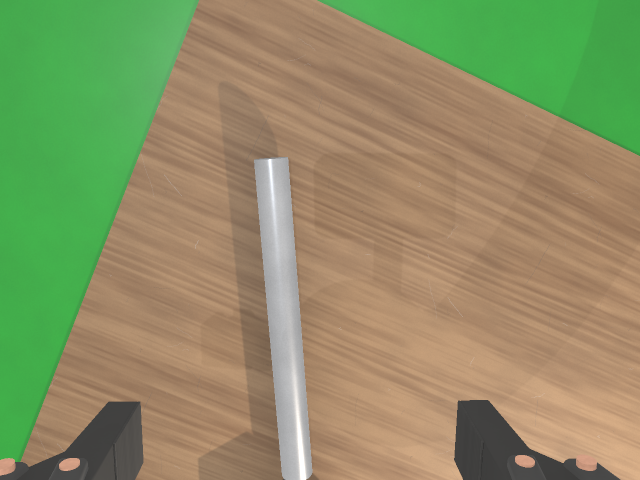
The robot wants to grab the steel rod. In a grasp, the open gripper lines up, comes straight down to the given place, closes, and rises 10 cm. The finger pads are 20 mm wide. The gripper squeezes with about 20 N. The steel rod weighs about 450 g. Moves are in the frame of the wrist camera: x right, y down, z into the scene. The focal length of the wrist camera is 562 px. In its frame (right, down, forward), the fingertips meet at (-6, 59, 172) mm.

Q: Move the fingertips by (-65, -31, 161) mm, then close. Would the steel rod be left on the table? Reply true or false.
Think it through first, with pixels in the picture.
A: Open fingertips: (118, 286) and (280, 286)
Their height above the table: 6 mm
Way in: a finger hits the steel rod at (281, 291).
Answer: true

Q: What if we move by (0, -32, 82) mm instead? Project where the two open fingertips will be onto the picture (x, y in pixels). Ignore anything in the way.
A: (200, 298) and (412, 298)
